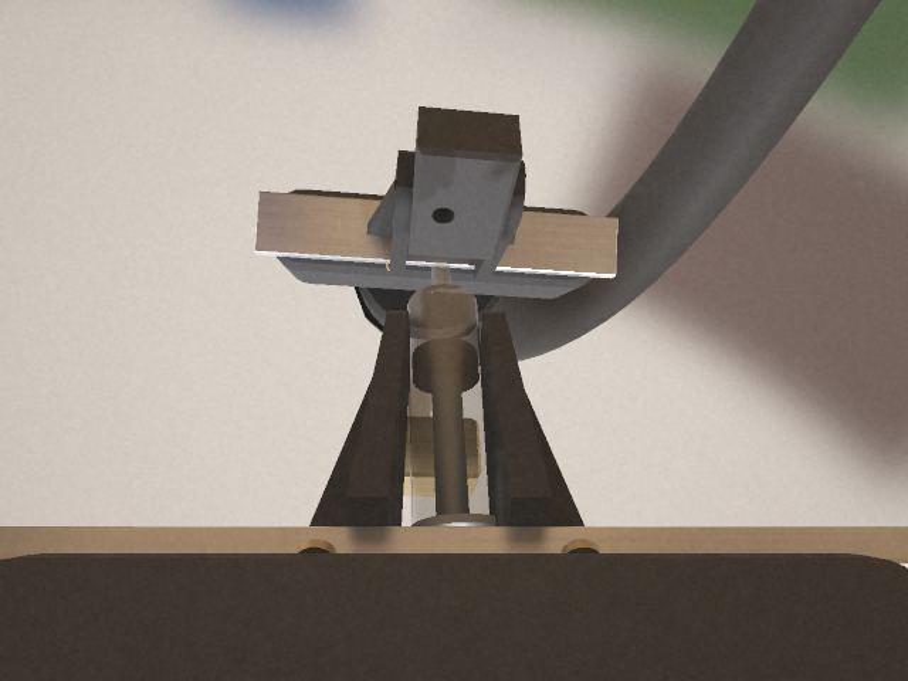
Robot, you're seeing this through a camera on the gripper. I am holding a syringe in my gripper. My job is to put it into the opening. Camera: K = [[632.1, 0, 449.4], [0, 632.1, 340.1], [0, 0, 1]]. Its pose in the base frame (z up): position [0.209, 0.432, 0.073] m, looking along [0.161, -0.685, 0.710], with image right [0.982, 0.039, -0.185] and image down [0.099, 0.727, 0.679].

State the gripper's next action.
Tilt the syringe's back end 2° to the left, pivoting on its tip. Shift the syringe 1 mm to the right and 1 mm further from the camera. Then guide it straight in.

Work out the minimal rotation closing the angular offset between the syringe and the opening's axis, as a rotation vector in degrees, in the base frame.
[0, 0, 2]

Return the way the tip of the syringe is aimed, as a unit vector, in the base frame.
[-0.04, -0.98, -0.17]

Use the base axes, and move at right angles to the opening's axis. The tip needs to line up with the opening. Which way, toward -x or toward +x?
+x

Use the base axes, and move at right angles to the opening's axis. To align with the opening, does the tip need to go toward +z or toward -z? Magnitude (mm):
1 mm +z

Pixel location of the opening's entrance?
[443, 215]

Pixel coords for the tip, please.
[440, 264]

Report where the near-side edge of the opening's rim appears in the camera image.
[443, 207]

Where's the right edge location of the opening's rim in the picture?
[454, 215]

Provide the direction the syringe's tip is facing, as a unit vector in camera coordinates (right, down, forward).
[-0.05, -0.84, 0.54]

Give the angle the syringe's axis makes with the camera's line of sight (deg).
50

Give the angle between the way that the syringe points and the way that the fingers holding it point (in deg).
23

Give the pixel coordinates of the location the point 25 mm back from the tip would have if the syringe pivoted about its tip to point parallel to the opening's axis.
[440, 351]

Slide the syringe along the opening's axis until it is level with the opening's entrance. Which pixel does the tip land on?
[440, 212]

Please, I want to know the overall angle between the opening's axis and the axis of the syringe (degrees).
2
